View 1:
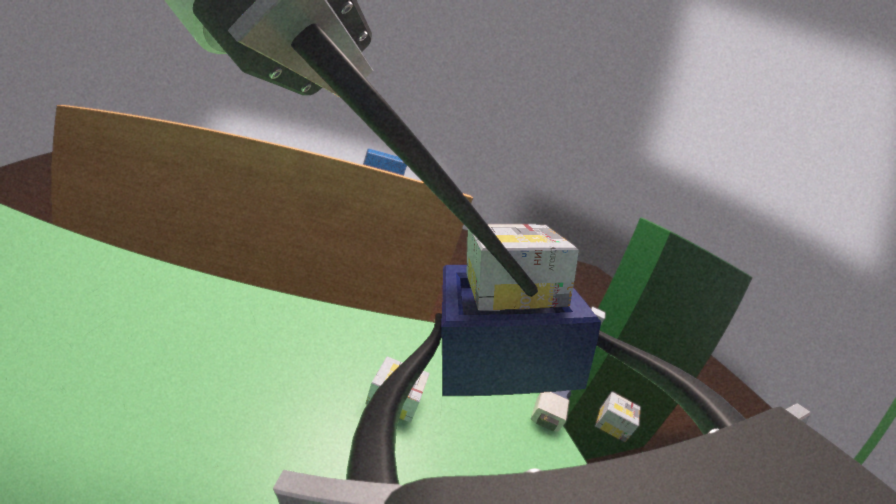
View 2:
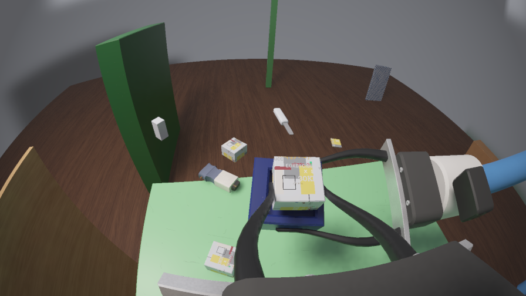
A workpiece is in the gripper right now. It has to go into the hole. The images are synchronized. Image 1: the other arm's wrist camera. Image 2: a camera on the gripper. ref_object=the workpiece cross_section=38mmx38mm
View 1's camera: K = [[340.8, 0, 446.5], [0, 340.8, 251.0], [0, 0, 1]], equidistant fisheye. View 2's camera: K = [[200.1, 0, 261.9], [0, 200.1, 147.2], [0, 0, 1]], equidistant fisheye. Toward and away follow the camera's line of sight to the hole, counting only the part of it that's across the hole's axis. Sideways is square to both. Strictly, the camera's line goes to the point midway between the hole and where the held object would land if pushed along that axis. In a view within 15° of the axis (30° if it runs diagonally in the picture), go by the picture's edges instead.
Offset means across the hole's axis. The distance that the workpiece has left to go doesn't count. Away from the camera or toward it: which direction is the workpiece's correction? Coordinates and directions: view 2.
Toward the camera.

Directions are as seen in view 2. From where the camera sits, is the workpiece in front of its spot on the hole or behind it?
behind

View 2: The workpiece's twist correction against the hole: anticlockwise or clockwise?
The twist correction is clockwise.

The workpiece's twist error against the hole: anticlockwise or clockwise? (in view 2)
The twist error is anticlockwise.
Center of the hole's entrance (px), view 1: [508, 290]
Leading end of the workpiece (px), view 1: [514, 290]
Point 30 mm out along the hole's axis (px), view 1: [512, 224]
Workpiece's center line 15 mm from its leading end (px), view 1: [517, 258]
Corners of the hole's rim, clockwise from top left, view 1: [460, 274], [541, 273], [567, 310], [463, 312]
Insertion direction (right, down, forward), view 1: [0.00, 0.96, 0.29]
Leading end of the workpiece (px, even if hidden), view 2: [293, 189]
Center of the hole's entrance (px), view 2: [292, 192]
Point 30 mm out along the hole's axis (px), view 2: [298, 178]
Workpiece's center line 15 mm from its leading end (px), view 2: [297, 183]
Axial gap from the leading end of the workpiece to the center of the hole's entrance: 0.7 mm
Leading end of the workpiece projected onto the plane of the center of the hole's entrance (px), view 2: [293, 189]
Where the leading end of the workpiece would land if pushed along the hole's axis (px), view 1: [514, 291]

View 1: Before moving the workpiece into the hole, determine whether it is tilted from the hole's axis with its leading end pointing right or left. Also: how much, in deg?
1 degree left
